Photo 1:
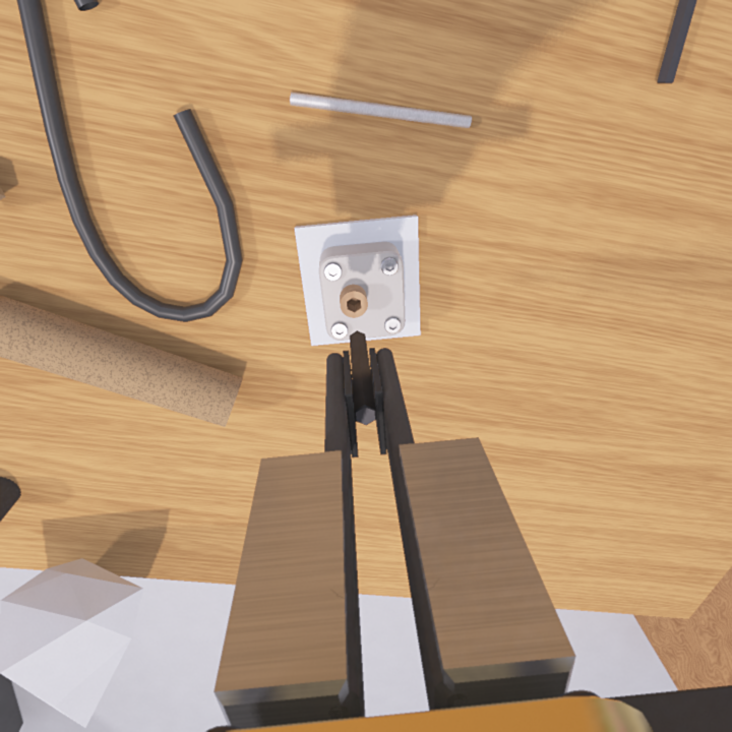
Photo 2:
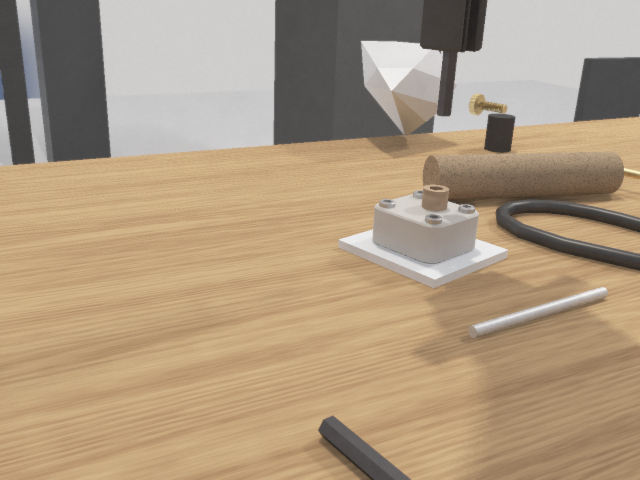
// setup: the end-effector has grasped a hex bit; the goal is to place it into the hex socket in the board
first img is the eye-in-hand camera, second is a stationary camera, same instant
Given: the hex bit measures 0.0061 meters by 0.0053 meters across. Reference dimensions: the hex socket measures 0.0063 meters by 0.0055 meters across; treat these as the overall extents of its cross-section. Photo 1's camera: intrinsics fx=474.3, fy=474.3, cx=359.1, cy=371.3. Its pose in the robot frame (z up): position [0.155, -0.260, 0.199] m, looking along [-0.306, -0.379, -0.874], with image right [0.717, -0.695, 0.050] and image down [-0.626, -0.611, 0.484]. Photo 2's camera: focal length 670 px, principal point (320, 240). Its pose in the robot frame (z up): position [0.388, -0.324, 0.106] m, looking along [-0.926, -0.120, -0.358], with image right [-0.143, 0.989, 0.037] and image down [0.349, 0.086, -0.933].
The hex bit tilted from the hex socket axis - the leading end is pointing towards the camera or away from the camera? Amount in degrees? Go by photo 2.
Towards, 0.2°
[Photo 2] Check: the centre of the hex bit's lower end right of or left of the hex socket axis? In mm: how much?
0 mm
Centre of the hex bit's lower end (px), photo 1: (357, 338)
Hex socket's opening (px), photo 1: (353, 304)
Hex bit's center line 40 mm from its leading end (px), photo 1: (364, 405)
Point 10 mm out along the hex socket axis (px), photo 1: (355, 314)
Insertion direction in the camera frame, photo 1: [-0.05, -0.48, 0.87]
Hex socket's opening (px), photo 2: (436, 188)
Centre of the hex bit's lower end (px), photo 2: (443, 115)
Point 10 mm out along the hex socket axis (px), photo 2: (438, 164)
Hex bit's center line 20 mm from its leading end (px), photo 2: (449, 64)
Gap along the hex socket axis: 30 mm
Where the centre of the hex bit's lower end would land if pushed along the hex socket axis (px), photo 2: (436, 188)
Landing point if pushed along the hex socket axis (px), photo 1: (353, 304)
